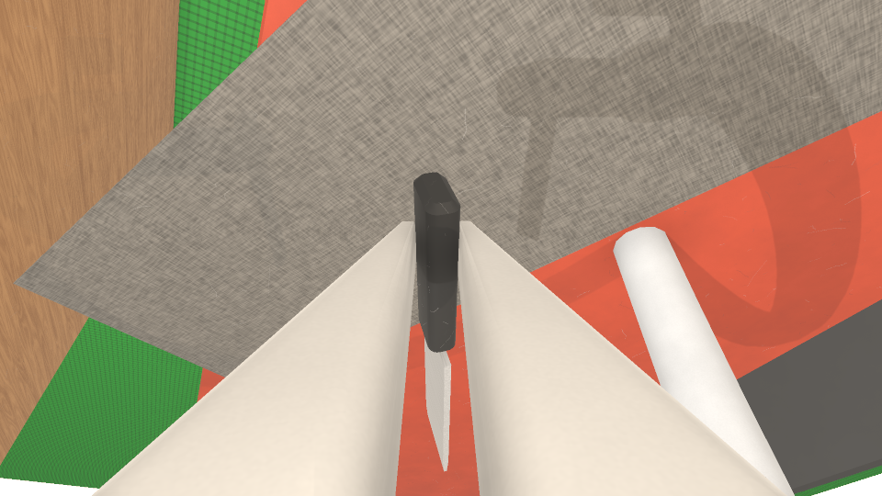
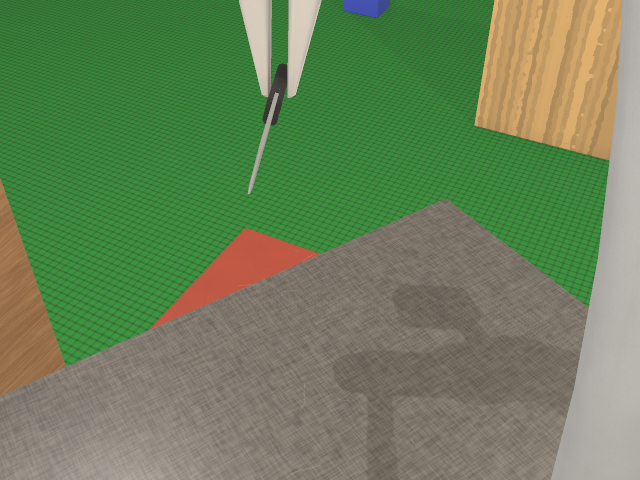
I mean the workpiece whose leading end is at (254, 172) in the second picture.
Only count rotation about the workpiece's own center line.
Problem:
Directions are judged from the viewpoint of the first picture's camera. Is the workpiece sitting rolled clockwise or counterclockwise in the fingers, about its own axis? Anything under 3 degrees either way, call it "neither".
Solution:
Counterclockwise
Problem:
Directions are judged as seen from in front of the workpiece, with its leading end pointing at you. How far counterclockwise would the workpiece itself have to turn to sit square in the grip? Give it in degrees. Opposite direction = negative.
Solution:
15
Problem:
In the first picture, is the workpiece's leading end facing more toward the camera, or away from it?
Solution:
Away
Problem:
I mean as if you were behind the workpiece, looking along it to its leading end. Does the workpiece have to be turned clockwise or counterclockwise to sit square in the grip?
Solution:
Clockwise
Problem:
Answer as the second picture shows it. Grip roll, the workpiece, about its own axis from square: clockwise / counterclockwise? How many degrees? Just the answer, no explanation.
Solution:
15 degrees clockwise
